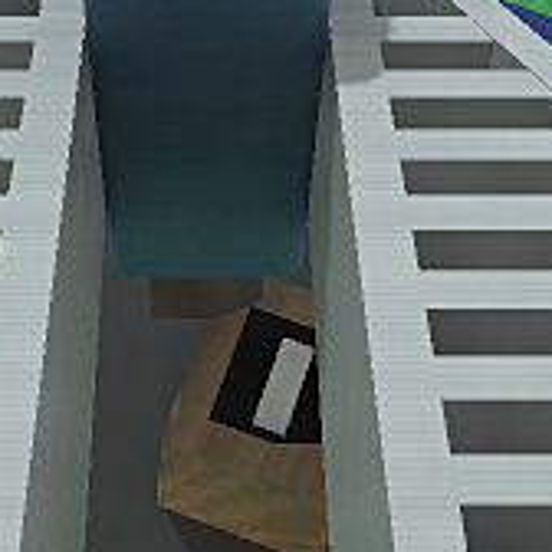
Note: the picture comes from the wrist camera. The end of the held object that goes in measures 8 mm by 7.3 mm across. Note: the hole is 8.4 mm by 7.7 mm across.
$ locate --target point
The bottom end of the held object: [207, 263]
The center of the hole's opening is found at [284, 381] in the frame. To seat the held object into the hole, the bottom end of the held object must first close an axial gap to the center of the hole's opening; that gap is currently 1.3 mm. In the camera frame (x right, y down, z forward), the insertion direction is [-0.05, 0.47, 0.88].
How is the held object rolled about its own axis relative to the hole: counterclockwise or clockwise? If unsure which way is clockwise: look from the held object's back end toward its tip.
Counterclockwise
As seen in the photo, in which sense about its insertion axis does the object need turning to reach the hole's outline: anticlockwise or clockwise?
clockwise
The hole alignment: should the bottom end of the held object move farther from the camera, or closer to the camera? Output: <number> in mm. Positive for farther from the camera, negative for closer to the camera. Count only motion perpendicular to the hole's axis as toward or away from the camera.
-6.6
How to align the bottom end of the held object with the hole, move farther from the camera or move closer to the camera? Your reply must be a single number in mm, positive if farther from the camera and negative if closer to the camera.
-6.6
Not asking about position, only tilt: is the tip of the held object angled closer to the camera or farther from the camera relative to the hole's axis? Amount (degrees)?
0.8° closer
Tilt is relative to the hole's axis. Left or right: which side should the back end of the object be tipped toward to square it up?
Right
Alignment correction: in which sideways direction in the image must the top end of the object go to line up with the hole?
Right
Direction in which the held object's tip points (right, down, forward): [0.00, 0.49, 0.87]
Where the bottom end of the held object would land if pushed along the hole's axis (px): [206, 270]
